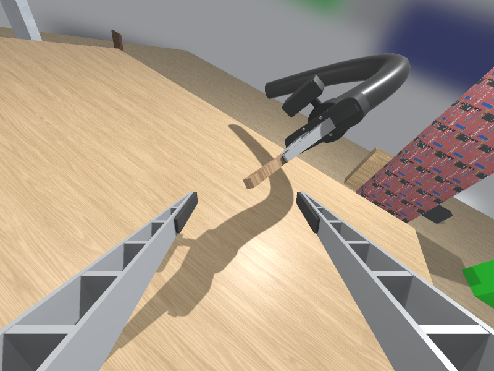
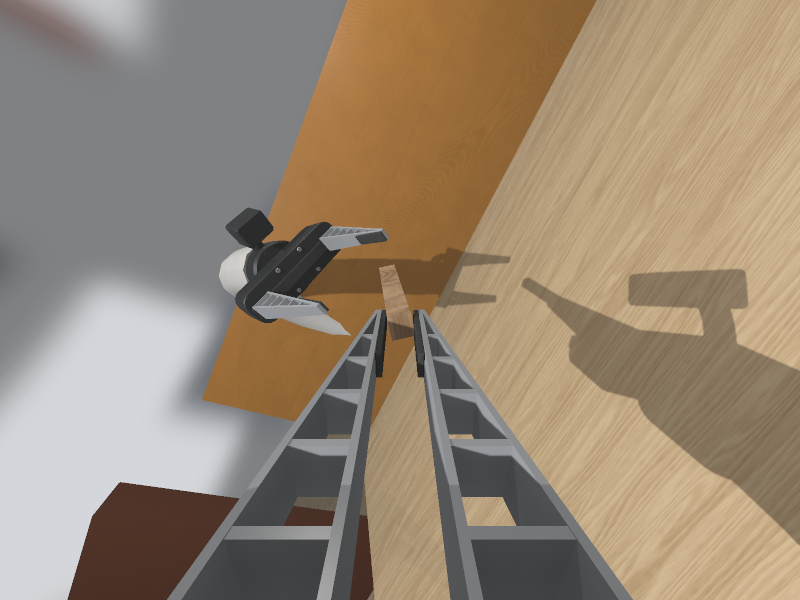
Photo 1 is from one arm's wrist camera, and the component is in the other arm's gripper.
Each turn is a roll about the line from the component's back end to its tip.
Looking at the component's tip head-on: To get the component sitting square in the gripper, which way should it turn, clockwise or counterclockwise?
counterclockwise

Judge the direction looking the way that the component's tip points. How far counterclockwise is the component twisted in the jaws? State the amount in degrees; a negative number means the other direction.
+10

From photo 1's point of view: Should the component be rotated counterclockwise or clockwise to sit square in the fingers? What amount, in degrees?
counterclockwise, 10 deg
